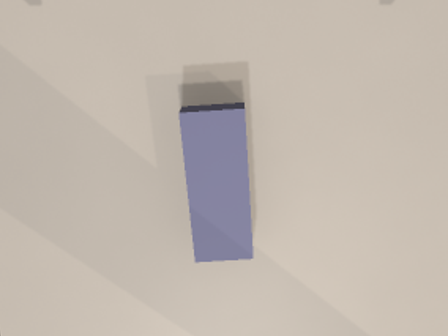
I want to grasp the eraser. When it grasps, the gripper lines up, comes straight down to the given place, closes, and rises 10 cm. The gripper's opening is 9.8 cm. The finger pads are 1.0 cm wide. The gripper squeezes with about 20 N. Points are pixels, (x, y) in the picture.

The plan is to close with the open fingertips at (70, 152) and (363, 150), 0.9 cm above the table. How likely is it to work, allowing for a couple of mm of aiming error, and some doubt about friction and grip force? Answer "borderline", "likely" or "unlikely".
borderline
